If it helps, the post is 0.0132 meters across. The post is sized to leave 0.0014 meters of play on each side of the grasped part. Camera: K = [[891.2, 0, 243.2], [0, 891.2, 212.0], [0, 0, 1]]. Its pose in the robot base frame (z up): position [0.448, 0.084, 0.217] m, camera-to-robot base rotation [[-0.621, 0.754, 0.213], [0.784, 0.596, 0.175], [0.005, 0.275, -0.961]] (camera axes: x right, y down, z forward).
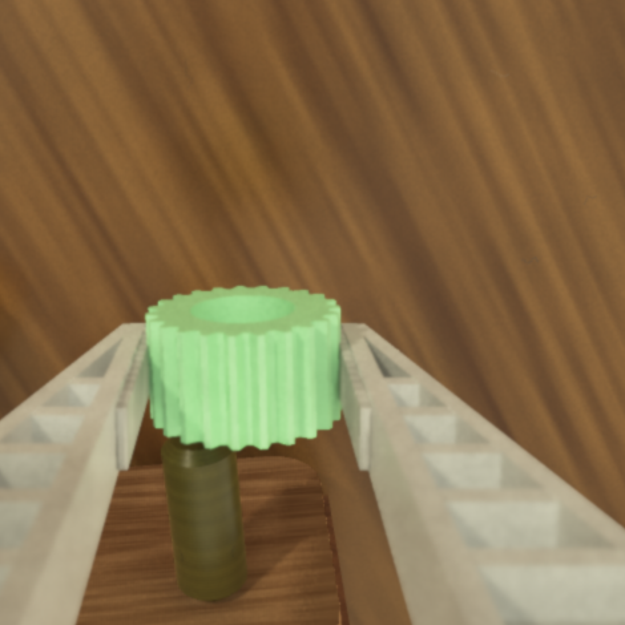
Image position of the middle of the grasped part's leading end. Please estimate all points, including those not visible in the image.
[246, 410]
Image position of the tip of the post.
[196, 436]
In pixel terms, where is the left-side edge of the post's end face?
[171, 439]
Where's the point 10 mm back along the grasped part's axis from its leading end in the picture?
[244, 347]
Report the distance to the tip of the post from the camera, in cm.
16.2 cm
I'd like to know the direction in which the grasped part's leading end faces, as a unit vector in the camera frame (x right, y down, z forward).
[0.03, 0.99, 0.15]
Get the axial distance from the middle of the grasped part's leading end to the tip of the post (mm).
13.5
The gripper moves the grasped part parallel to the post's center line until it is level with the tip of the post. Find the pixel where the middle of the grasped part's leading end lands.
[253, 487]
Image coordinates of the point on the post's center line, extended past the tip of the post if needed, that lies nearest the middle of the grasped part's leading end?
[189, 366]
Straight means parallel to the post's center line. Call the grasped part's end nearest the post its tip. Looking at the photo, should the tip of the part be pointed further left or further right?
It should be pointed further right.
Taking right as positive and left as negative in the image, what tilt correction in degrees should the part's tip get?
3.5°
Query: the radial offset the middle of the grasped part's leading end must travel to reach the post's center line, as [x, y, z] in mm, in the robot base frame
[6.6, -7.1, -17.0]
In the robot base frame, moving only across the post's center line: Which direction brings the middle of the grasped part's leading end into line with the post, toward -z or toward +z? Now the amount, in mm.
17.0 mm -z
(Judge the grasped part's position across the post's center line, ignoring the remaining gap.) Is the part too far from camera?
No
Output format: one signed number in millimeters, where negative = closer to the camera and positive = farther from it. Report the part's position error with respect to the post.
-17.7
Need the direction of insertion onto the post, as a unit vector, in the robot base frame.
[0.73, 0.68, 0.00]
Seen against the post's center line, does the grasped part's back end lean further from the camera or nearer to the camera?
further
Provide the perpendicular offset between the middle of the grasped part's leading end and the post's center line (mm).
19.6
